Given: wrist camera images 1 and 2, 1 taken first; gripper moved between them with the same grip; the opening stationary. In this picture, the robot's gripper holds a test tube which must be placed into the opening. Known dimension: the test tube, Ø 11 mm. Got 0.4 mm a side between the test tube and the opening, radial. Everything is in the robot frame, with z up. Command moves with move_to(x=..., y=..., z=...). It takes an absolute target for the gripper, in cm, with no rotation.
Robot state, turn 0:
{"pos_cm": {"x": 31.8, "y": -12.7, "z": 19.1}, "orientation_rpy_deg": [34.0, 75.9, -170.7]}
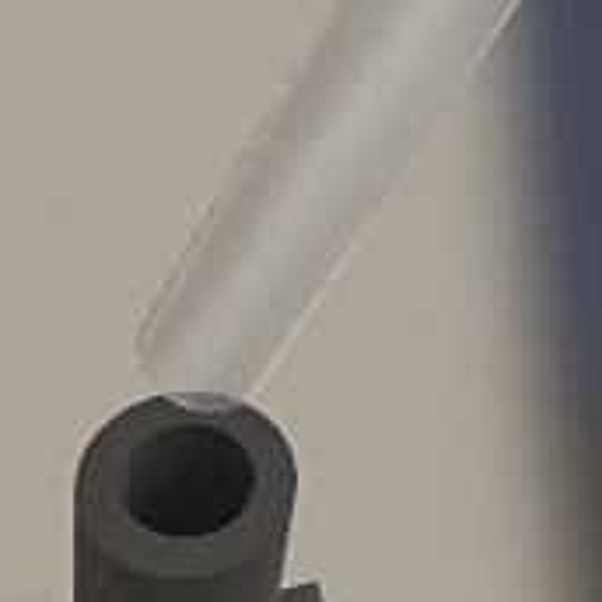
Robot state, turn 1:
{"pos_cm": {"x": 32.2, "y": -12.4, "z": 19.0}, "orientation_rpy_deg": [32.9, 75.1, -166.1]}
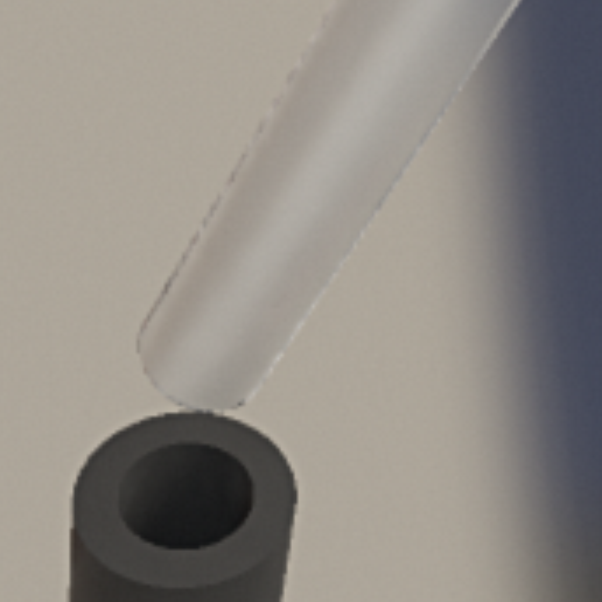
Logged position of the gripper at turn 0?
{"x": 31.8, "y": -12.7, "z": 19.1}
